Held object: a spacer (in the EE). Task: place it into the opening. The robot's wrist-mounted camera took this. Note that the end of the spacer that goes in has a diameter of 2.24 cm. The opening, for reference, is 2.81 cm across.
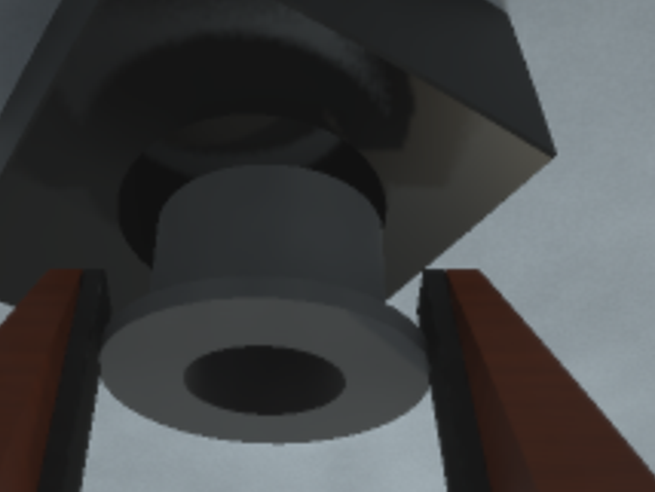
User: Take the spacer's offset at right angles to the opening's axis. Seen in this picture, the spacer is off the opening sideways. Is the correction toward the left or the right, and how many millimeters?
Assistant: Toward the left, 2 mm
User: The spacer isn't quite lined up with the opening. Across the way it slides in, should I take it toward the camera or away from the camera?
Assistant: away
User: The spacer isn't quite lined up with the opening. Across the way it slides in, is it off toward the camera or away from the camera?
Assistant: toward
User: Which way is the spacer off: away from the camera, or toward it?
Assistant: toward
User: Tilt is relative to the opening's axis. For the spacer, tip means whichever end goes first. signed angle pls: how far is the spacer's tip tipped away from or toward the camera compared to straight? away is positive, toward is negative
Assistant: -7.3°
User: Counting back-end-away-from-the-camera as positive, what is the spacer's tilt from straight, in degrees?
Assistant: 7.3 degrees
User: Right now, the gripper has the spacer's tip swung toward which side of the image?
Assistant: Right
